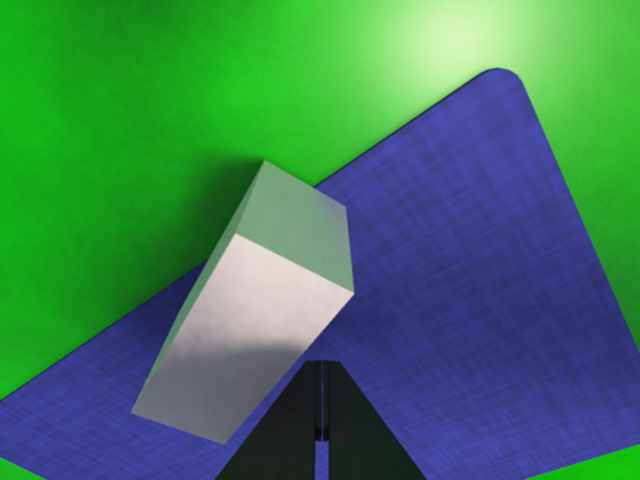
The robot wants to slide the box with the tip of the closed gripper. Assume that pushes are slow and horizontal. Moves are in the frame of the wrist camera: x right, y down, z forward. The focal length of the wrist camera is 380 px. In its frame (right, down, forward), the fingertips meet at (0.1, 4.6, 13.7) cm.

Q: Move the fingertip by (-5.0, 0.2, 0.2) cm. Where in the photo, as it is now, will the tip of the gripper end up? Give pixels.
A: (187, 370)

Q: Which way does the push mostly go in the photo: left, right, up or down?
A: left

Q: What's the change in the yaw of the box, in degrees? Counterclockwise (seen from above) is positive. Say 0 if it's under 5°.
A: -34
